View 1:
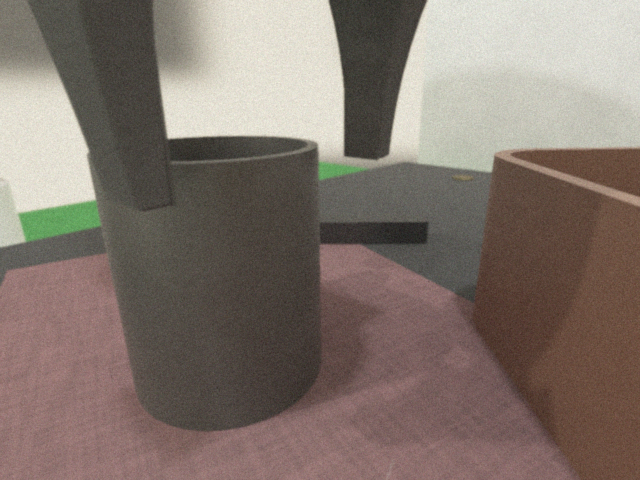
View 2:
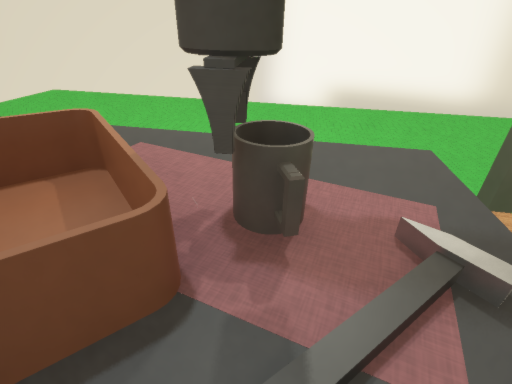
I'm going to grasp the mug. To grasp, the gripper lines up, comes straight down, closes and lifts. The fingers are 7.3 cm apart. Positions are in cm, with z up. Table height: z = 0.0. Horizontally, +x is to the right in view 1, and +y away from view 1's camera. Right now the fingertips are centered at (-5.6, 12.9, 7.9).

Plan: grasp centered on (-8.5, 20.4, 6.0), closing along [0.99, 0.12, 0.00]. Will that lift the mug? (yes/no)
yes
